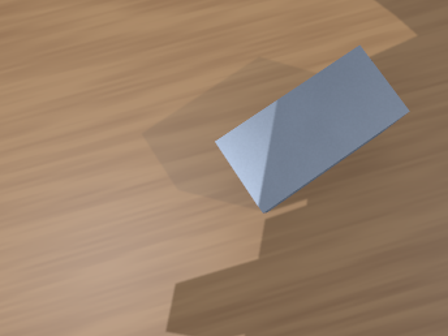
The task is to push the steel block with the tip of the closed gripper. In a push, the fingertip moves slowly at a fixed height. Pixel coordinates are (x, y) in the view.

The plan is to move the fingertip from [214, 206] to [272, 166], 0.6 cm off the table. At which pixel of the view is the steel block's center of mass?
[309, 136]

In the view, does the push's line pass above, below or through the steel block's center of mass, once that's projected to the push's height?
Through it

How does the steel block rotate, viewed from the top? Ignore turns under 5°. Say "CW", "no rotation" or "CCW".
no rotation
